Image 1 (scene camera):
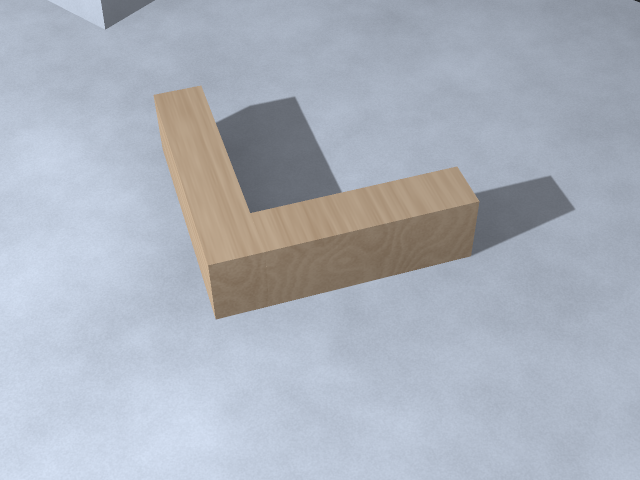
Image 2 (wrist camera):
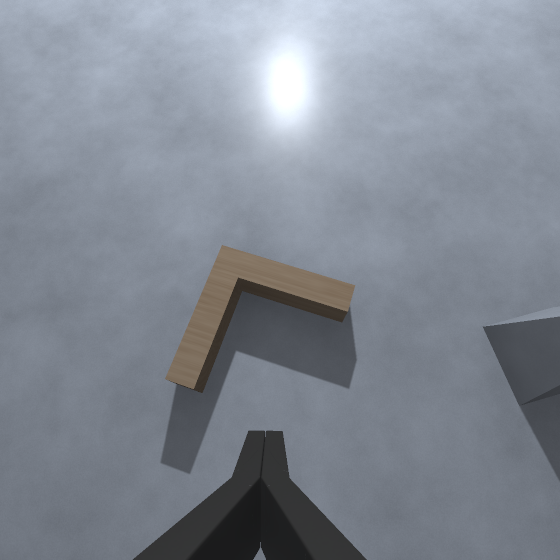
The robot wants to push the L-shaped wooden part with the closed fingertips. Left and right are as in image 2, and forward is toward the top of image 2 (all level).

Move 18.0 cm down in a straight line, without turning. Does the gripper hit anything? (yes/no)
yes
